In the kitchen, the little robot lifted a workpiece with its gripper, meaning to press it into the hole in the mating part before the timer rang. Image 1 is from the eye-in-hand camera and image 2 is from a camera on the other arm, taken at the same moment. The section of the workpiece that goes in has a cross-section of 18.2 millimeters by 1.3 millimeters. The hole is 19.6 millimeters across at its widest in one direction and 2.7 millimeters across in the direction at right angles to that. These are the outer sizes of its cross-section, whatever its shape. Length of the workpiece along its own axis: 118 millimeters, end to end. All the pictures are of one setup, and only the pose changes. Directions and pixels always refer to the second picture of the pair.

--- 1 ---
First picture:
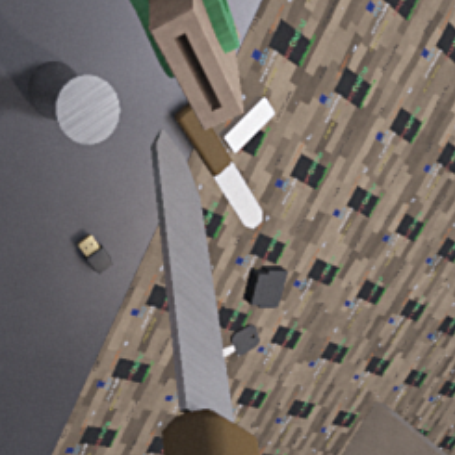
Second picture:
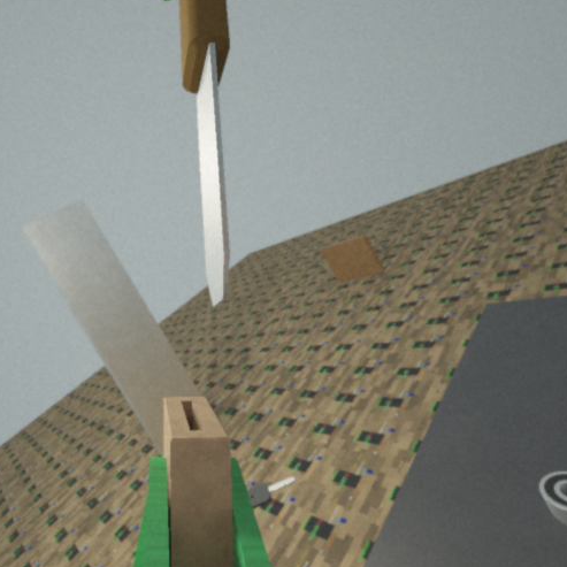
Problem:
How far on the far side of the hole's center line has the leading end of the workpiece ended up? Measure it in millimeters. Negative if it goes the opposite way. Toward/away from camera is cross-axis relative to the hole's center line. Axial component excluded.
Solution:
0

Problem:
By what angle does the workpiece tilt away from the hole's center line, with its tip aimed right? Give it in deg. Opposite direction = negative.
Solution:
1.7

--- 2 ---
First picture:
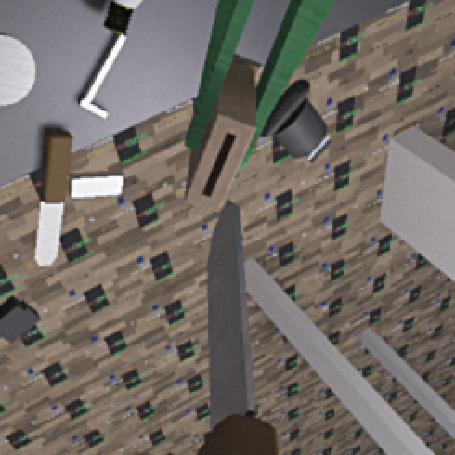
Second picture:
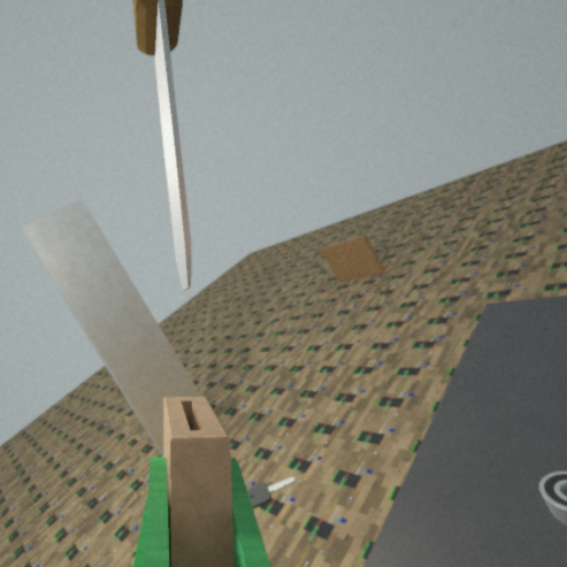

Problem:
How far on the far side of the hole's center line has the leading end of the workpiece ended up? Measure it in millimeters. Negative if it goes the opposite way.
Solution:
-2

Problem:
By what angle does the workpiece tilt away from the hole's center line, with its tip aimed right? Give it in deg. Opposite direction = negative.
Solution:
5.2

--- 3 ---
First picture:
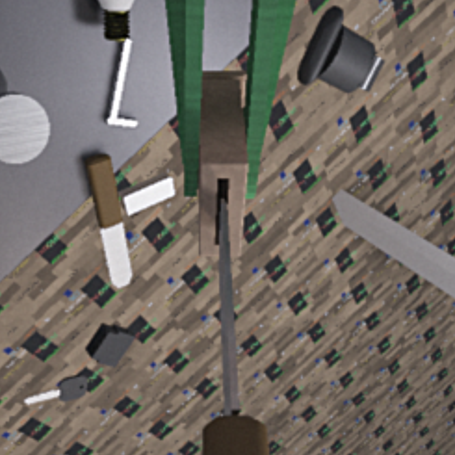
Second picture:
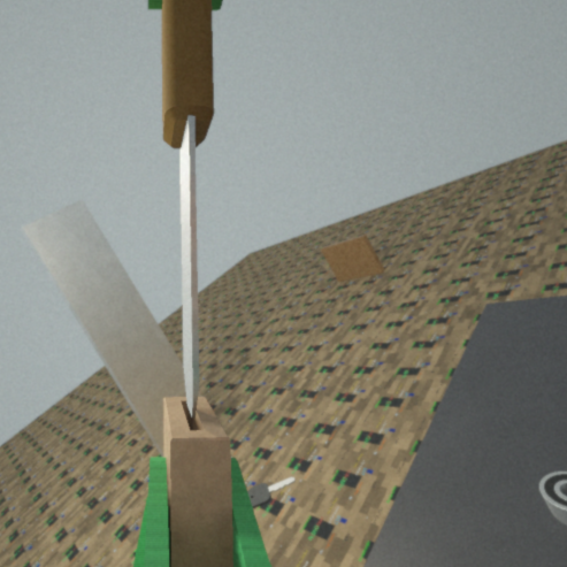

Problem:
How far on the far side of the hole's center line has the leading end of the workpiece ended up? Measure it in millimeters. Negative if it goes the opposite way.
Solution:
0

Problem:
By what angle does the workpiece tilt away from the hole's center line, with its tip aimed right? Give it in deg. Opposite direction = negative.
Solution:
0.0
